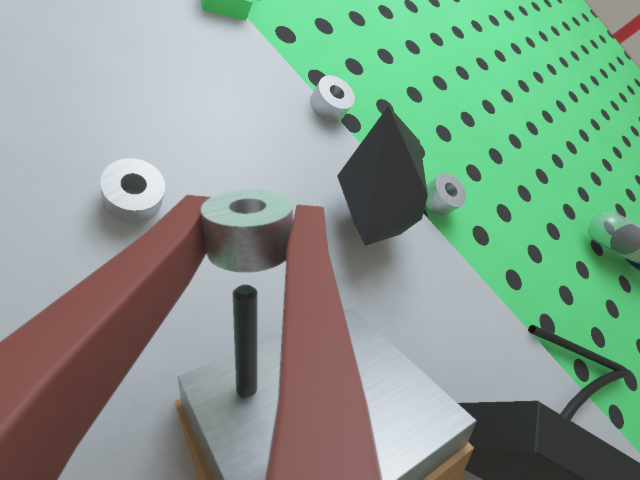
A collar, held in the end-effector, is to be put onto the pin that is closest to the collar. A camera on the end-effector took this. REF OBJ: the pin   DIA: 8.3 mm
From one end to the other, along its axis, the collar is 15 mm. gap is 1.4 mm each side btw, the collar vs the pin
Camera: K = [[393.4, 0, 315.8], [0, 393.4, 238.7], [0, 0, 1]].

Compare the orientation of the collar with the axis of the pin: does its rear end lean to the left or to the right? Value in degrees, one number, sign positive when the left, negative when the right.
3

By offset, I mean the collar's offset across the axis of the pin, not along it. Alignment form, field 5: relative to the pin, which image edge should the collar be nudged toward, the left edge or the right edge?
Left edge

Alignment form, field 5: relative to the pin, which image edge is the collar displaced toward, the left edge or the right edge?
Right edge

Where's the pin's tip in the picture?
(245, 289)

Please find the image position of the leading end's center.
(250, 249)

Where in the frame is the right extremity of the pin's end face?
(253, 288)

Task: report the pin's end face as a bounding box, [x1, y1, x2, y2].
[236, 284, 253, 294]

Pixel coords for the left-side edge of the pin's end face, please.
(236, 289)

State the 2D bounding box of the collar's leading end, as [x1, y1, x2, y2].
[206, 230, 292, 273]

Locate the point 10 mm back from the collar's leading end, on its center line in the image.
(248, 220)

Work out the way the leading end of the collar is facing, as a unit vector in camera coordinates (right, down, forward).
[-0.02, 0.87, 0.48]

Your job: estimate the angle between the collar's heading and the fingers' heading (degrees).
90 degrees

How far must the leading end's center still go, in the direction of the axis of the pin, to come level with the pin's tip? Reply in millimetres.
15.6 mm

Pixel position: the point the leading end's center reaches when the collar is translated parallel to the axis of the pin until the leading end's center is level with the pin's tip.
(250, 289)

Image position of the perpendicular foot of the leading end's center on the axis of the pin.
(244, 249)
